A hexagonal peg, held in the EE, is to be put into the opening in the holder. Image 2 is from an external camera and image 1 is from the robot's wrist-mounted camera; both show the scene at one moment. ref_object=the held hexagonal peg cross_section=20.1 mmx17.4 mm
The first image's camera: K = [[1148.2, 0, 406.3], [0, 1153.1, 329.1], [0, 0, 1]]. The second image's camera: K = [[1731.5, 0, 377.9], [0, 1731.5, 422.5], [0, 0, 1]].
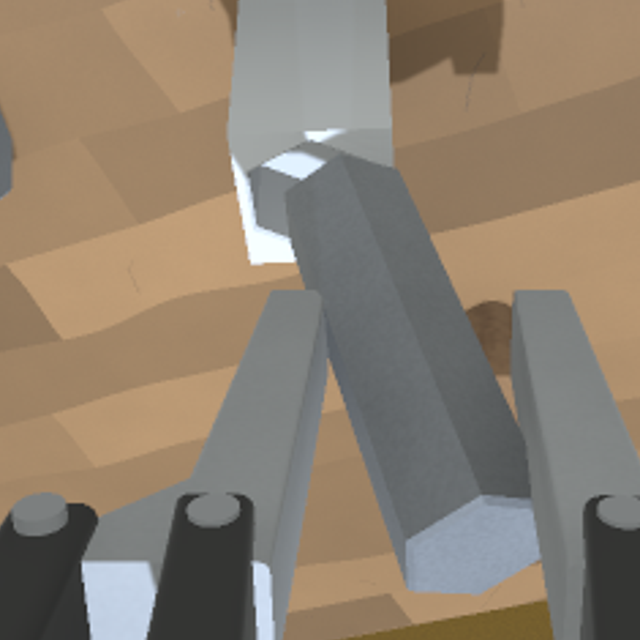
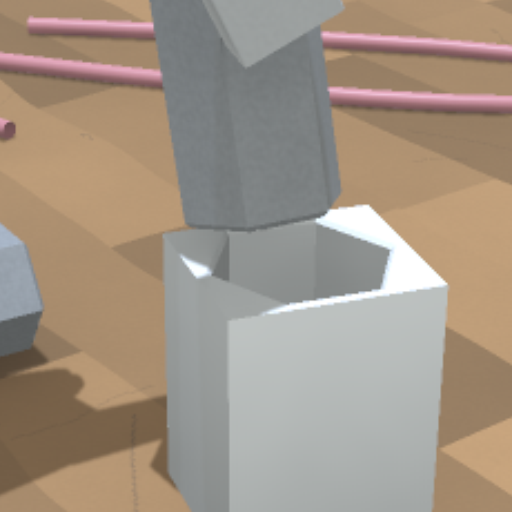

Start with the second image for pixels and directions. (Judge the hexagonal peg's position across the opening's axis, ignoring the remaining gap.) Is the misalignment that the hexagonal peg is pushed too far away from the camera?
Yes
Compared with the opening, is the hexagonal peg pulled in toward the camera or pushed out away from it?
Pushed out
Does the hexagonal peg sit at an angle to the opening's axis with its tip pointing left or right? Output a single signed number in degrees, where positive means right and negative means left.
+8.7
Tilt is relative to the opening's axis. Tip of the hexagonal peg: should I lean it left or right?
Left.
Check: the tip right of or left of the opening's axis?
left
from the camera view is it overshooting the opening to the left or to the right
to the left
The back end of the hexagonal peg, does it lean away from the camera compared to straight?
Yes
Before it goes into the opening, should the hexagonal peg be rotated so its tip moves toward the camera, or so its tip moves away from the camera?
It should be rotated so its tip moves away from the camera.
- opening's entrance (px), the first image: (317, 199)
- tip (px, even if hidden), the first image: (342, 203)
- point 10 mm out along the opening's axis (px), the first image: (316, 246)
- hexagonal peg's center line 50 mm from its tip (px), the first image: (444, 458)
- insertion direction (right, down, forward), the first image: [-0.04, -0.77, 0.64]
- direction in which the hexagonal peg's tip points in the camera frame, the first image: [-0.28, -0.69, 0.67]
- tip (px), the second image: (265, 213)
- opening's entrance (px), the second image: (302, 258)
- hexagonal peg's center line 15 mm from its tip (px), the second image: (247, 89)
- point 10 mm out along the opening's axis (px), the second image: (304, 181)
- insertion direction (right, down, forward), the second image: [-0.04, 0.85, 0.52]
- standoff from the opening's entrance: 5 mm
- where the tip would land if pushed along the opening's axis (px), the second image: (265, 248)
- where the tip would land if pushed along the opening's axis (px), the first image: (342, 182)
